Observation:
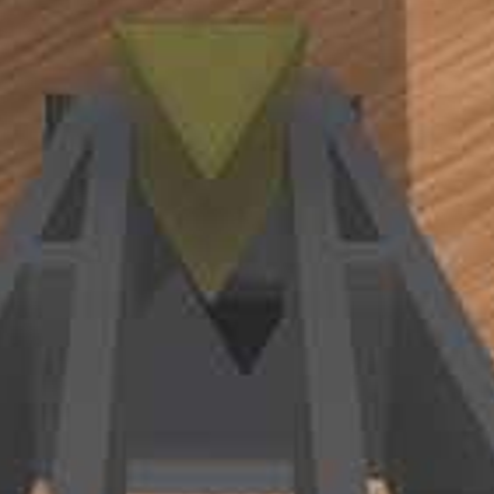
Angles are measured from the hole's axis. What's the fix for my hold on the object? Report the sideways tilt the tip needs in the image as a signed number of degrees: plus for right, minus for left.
-2°
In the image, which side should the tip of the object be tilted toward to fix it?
Left
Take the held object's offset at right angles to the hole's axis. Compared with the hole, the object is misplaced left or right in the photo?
Left
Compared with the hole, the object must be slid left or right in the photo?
Right
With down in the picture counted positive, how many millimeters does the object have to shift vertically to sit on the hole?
-1.5 mm
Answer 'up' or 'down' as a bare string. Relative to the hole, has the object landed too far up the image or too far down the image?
down
